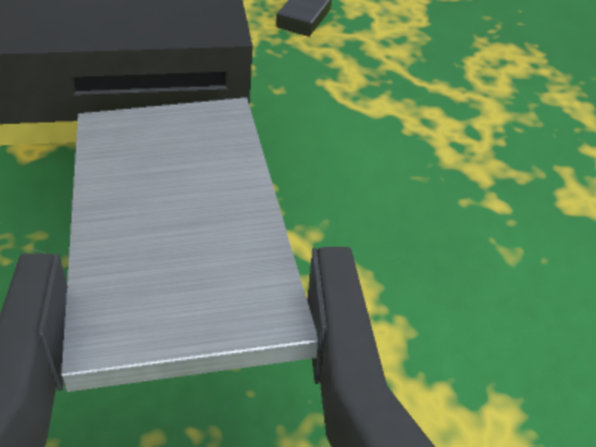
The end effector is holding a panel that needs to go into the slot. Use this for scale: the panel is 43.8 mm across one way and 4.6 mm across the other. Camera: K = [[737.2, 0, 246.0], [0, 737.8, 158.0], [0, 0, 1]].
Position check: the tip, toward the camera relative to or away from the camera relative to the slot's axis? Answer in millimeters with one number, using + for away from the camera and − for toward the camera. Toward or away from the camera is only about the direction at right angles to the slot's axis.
-9
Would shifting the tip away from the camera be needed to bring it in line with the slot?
Yes
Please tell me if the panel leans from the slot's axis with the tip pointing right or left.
Left
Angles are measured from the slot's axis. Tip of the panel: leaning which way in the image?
Left
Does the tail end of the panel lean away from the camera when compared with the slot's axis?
No
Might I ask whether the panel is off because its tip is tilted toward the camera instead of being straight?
No
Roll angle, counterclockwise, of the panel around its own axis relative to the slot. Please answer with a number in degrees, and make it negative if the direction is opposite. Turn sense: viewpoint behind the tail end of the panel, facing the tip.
3
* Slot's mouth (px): [150, 83]
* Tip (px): [164, 112]
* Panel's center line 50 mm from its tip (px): [178, 238]
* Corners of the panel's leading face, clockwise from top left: [78, 113], [246, 97], [247, 112], [81, 128]
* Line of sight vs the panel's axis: 32 degrees
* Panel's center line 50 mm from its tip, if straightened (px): [172, 260]
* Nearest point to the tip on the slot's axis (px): [153, 138]
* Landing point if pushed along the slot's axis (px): [161, 58]
